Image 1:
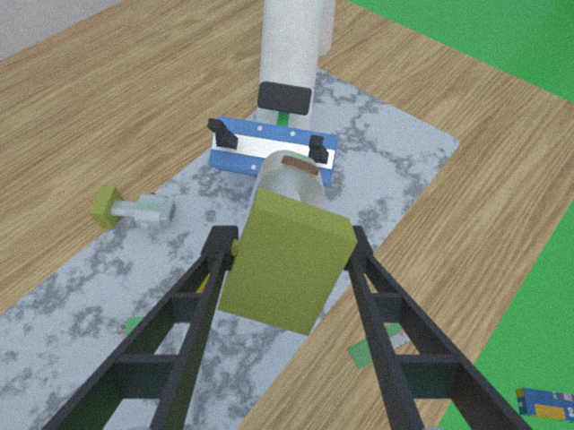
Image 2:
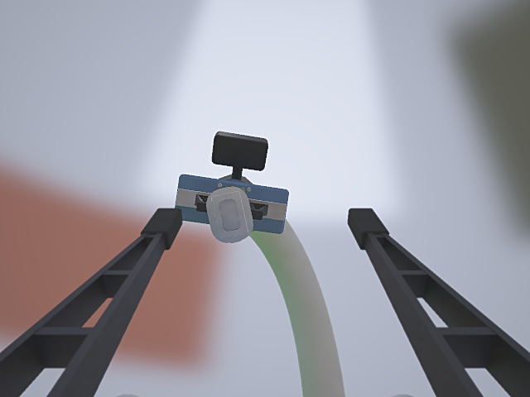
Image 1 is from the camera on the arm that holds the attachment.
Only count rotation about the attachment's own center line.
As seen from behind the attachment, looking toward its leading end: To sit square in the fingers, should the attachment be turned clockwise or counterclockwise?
Counterclockwise
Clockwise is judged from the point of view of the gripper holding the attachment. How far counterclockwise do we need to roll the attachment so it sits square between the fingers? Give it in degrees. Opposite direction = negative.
21
